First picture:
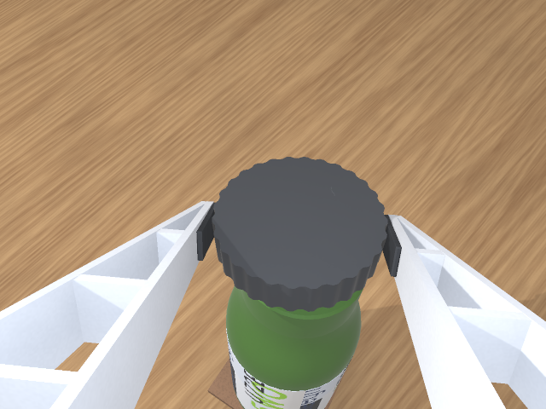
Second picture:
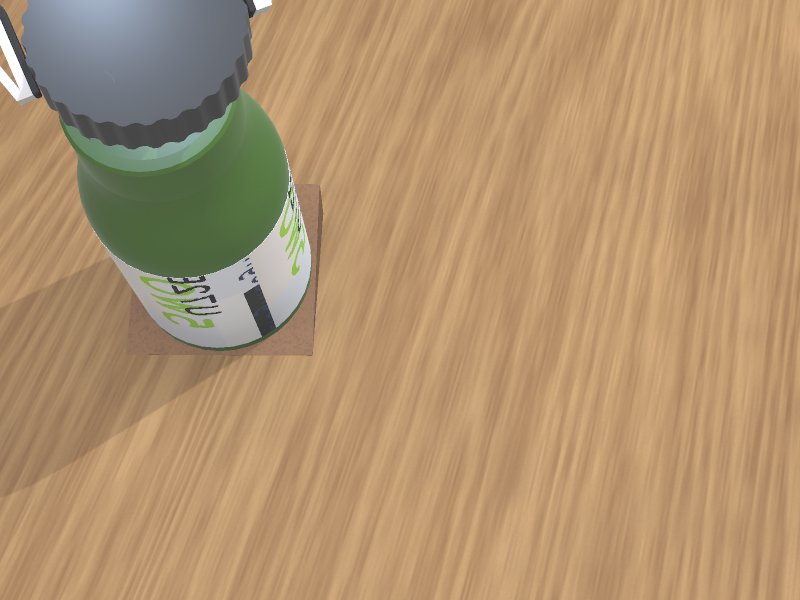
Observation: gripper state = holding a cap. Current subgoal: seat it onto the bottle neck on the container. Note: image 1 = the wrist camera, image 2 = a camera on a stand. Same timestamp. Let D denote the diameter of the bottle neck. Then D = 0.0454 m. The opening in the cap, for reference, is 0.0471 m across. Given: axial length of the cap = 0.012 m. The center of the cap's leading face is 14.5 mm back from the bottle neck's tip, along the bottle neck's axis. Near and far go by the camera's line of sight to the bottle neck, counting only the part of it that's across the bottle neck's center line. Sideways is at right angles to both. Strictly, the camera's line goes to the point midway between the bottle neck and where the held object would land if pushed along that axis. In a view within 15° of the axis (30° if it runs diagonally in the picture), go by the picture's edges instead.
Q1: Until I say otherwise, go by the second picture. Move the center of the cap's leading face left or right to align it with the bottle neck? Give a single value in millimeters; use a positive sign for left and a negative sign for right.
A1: 3.4
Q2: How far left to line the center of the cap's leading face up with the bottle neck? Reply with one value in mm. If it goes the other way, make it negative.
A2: 3.4
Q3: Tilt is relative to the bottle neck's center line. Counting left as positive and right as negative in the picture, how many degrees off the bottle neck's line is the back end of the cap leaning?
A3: -2.6°
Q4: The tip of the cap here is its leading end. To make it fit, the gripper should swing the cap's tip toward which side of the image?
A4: Right
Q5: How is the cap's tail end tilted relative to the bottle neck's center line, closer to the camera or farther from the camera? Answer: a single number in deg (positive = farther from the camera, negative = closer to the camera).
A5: -2.3
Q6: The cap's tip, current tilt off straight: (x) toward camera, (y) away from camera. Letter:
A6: y
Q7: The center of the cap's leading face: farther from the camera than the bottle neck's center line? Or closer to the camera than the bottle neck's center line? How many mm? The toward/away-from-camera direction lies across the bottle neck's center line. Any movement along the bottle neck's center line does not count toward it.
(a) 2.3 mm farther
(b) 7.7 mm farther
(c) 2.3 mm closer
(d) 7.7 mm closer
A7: a
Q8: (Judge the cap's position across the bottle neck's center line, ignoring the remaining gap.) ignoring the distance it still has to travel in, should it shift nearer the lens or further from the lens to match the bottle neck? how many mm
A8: nearer the lens, 2.3 mm
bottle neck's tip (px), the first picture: (303, 257)
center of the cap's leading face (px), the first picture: (297, 237)
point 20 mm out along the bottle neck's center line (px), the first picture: (310, 222)
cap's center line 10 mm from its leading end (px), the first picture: (298, 217)
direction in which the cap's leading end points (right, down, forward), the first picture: [0.00, 0.68, 0.73]
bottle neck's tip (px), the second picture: (146, 92)
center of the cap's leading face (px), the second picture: (143, 50)
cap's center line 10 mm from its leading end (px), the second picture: (136, 28)
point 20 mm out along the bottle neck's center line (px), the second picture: (128, 51)
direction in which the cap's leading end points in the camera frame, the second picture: [-0.03, 0.32, 0.95]
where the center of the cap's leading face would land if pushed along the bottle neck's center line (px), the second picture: (156, 80)
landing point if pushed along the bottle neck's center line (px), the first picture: (293, 261)
